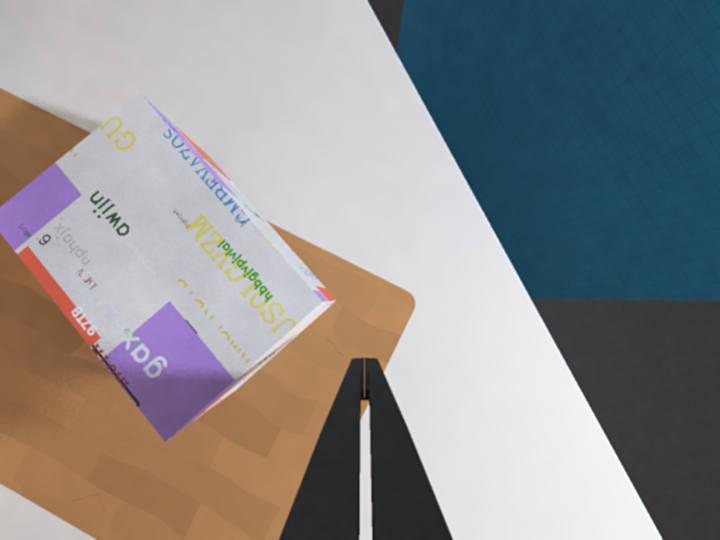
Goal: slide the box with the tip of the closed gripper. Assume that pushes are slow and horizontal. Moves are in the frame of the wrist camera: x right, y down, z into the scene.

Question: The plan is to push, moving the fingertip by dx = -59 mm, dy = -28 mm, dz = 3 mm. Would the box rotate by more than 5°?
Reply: No

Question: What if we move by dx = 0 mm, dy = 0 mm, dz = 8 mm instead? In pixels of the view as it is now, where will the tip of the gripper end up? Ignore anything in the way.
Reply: (364, 357)

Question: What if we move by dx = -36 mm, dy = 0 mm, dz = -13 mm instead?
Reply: (285, 371)

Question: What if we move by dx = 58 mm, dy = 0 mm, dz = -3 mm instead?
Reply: (483, 364)

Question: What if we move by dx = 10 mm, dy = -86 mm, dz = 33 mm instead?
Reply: (380, 203)
